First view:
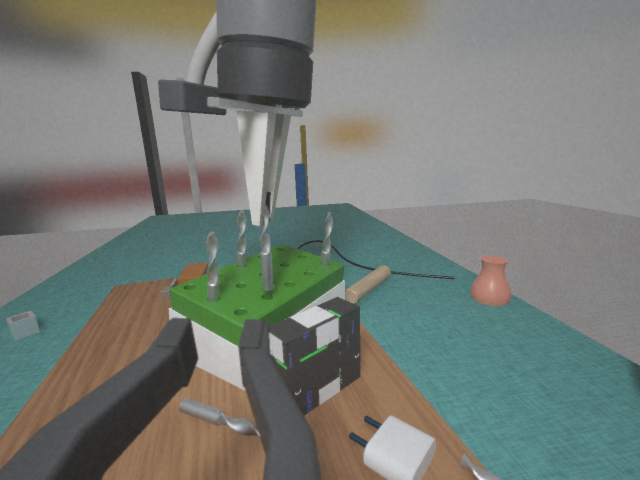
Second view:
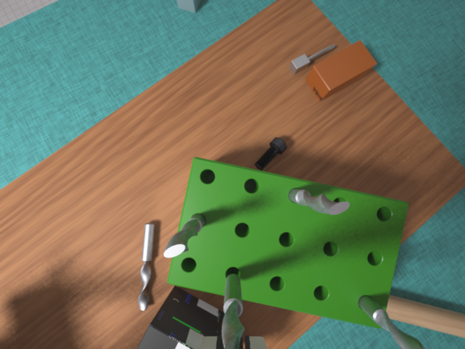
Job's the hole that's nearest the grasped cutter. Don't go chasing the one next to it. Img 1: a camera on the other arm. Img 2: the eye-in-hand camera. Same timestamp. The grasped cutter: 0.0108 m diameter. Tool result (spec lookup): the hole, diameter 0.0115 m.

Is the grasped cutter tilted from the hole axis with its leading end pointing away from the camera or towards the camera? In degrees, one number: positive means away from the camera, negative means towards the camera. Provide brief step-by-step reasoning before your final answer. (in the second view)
If it were straight, the grasped cutter would be seen about 27° from end-on
It's seen about 21° from end-on
Its rear end leans 27 - 21 = 6° towards the camera, so its leading end points away from the camera
=> 6
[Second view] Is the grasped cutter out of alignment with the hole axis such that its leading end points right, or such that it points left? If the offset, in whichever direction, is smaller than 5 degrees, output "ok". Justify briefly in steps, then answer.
Leading end at [233, 280]
50 mm back along its center line: [233, 321]
If it were straight, that would be at [233, 332]
The difference has a component of 0.1 px right
At about 2.01 px/mm, that's 0.1 / 2.01 = 0.0 mm
Its rear end leans asin(0.0 / 50) = 0° that way
=> ok
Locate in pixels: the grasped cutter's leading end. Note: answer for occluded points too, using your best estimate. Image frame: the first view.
[268, 289]
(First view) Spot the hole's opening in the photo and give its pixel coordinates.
[267, 296]
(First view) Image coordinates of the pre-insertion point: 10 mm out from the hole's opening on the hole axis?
[267, 287]
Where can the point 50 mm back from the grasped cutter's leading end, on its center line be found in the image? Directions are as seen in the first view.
[264, 240]
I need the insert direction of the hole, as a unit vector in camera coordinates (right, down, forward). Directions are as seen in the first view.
[-0.08, 0.94, 0.33]
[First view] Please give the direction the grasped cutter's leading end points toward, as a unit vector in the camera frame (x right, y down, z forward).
[0.02, 0.95, 0.30]
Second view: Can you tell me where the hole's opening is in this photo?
[233, 274]
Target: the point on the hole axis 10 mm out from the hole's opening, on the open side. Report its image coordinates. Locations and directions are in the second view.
[233, 281]
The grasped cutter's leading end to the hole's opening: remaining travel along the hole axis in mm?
8.1 mm
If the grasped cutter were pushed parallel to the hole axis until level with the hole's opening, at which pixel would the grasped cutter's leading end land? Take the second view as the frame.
[233, 275]
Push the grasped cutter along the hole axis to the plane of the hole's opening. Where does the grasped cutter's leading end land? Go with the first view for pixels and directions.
[268, 296]
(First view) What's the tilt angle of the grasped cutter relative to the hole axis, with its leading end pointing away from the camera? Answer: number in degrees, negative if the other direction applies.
-3
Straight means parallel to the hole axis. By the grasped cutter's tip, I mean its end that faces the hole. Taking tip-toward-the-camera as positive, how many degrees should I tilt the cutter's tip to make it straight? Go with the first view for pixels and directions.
-3 degrees
